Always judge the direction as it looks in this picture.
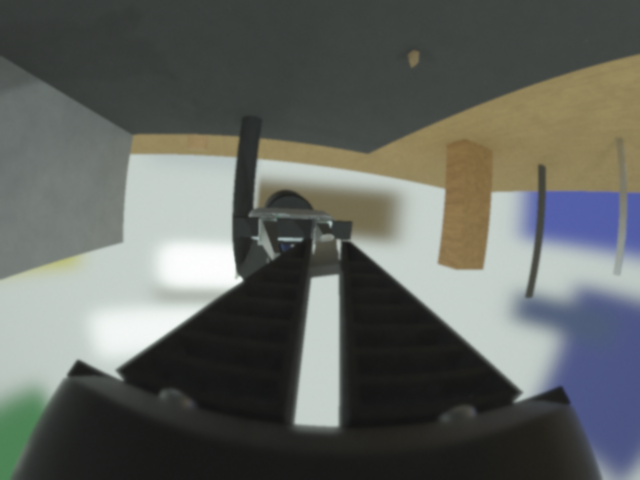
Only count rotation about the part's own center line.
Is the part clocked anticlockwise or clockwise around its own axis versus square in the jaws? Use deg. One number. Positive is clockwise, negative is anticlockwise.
-11
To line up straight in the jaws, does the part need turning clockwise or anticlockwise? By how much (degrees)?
11 degrees clockwise
